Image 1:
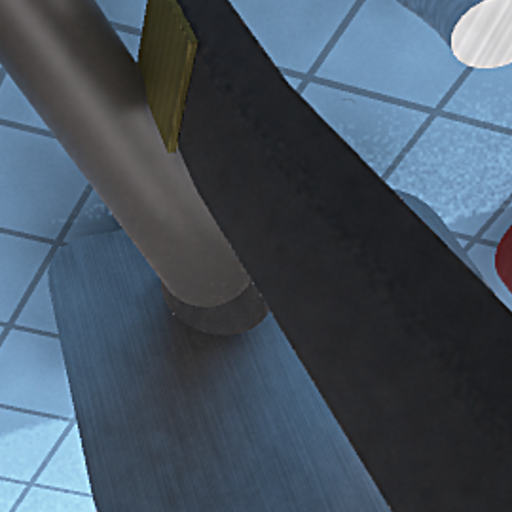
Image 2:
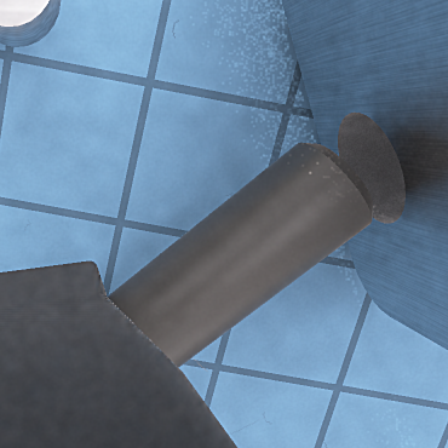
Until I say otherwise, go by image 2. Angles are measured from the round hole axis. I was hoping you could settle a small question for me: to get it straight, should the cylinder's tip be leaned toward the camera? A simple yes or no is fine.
No

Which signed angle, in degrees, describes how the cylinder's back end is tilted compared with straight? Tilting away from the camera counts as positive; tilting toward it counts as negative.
+6°

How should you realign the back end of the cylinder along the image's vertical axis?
Tilt it up

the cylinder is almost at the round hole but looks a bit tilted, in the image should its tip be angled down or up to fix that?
its tip should be angled down.

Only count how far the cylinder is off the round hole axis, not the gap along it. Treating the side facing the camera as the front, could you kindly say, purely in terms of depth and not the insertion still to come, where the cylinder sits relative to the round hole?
Behind it
